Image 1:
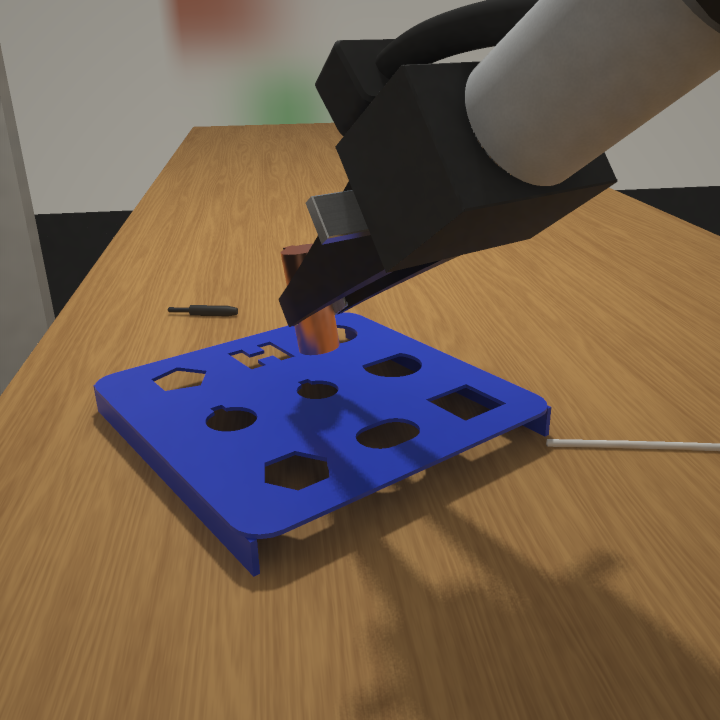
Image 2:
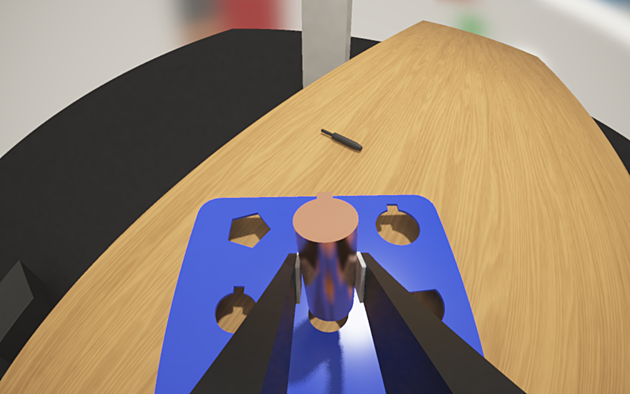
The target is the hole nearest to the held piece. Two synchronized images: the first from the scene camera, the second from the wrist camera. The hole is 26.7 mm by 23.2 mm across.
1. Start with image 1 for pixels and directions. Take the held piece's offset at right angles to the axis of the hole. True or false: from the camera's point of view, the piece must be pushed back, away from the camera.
True
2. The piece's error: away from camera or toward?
Toward the camera.
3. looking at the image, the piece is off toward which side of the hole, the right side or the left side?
the right side
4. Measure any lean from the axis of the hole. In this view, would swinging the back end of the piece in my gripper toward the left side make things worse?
Yes
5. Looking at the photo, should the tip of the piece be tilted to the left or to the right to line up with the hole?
To the left.
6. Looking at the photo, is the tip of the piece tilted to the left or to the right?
To the right.
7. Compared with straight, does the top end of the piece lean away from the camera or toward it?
away
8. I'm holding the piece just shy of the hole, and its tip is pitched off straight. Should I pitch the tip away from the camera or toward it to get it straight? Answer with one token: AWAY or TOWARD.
AWAY
